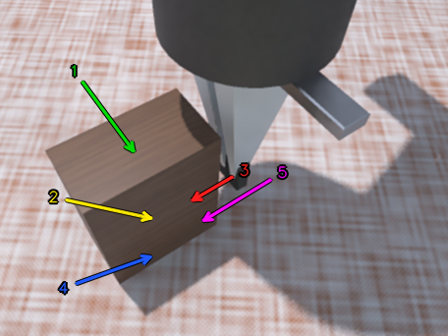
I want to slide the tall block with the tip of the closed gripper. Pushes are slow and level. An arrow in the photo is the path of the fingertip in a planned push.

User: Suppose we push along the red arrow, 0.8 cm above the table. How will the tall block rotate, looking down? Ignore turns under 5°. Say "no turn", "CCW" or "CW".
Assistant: no turn
